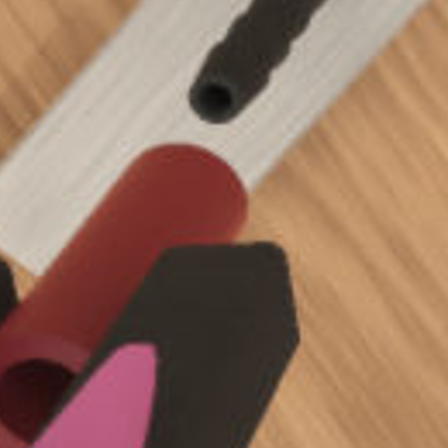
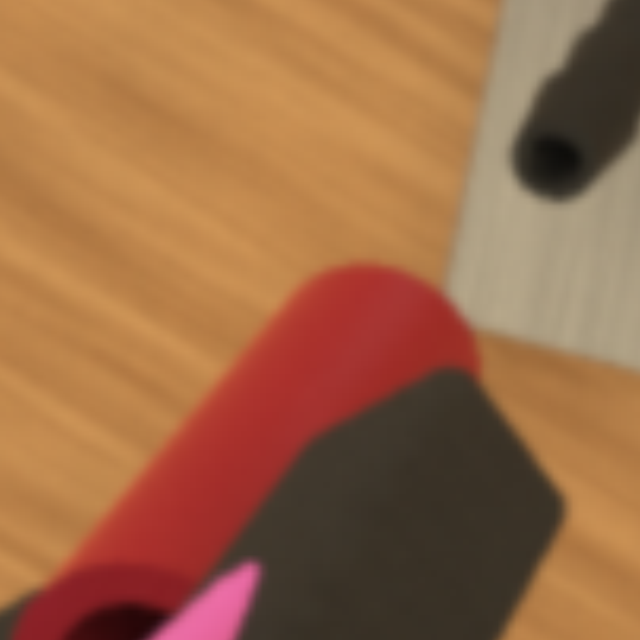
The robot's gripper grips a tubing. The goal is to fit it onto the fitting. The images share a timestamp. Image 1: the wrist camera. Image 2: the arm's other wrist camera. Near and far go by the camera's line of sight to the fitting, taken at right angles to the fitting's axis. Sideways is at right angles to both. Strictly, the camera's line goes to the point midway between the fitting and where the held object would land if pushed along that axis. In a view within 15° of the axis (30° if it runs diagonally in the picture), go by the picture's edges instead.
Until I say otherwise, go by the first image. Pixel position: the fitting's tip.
(215, 99)
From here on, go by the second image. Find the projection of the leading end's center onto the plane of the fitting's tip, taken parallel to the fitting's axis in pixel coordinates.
(498, 194)
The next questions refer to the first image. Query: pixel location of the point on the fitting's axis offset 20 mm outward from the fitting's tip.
(136, 204)
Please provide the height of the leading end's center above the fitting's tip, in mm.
19.8 mm
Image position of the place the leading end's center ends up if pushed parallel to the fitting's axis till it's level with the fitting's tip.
(257, 96)
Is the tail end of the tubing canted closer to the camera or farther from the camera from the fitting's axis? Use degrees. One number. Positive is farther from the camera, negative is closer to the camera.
0
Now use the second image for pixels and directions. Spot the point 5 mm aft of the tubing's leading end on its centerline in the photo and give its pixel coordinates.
(342, 405)
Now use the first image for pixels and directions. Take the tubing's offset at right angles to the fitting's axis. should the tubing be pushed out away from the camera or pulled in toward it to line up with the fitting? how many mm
pushed out away from the camera, 2.6 mm
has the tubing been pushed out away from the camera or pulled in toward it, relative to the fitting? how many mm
pulled in toward the camera, 2.6 mm
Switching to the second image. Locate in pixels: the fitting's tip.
(553, 161)
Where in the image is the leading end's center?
(377, 357)
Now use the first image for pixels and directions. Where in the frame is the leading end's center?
(185, 199)
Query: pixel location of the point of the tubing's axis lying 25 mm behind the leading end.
(60, 378)
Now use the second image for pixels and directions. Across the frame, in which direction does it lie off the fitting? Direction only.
left
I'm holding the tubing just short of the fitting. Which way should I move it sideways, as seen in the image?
Right.
